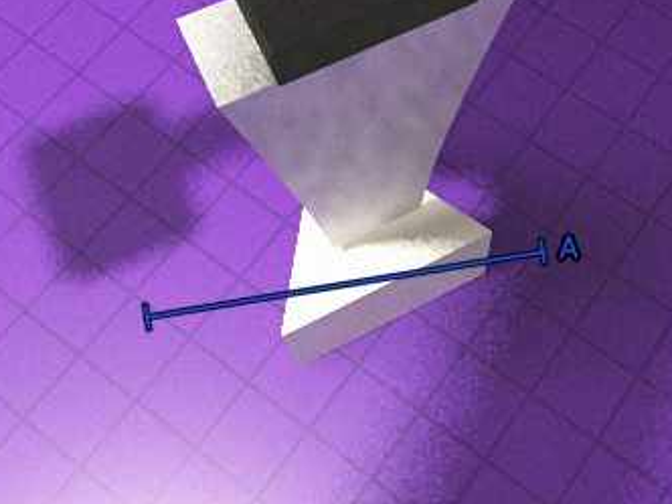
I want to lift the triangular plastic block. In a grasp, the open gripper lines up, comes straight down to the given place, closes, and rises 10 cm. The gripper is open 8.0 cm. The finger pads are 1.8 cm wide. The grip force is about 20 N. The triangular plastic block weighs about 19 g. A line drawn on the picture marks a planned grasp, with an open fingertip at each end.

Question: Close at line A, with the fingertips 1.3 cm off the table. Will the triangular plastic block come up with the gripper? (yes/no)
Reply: yes
